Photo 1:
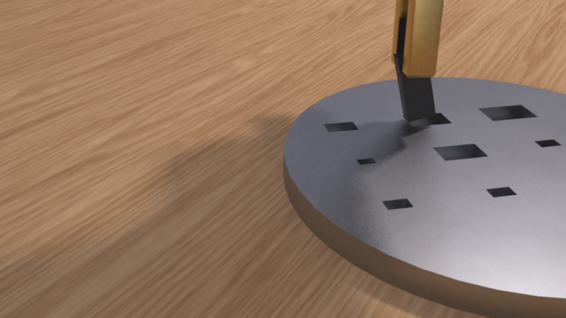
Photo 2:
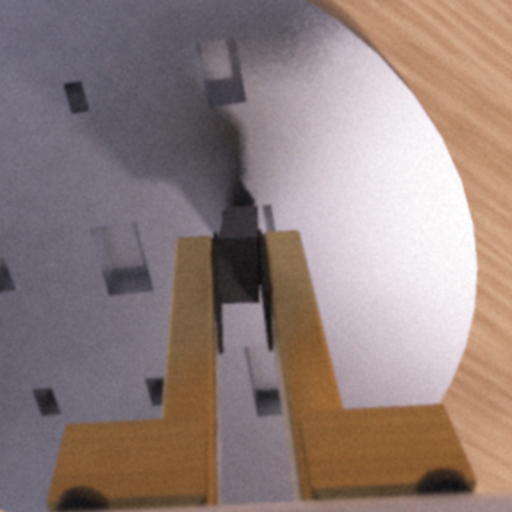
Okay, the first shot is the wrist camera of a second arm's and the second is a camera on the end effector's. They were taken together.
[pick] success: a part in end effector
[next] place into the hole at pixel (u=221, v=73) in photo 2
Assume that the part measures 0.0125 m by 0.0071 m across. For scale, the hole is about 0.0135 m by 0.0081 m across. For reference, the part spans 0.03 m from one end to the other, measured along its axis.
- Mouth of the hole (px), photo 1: (341, 126)
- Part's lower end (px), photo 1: (419, 115)
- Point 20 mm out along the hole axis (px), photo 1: (344, 83)
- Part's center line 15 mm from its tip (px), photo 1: (414, 84)
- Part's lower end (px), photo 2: (243, 233)
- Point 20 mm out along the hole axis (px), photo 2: (214, 104)
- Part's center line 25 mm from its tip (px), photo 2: (239, 263)
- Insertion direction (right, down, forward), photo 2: [0.09, -0.47, 0.88]
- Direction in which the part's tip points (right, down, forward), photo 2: [0.08, -0.22, 0.97]
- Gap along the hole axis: 3.1 mm
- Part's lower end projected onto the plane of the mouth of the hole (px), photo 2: (243, 227)
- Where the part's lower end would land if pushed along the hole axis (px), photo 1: (418, 121)
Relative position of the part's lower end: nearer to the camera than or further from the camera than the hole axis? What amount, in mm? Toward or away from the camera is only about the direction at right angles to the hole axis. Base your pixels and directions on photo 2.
Further, 34.6 mm
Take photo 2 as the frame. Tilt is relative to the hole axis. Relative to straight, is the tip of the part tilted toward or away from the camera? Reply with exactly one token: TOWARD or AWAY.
AWAY
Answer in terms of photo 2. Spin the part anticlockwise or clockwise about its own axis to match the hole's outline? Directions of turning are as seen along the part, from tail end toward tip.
Anticlockwise
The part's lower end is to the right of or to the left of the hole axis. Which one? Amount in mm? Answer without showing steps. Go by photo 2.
Right, 9.0 mm
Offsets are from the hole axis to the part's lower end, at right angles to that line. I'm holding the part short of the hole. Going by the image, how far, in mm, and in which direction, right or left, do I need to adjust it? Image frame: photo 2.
9.0 mm, left
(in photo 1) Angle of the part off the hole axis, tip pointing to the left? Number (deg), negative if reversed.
-15
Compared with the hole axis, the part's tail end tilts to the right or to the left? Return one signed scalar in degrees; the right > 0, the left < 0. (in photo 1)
-15
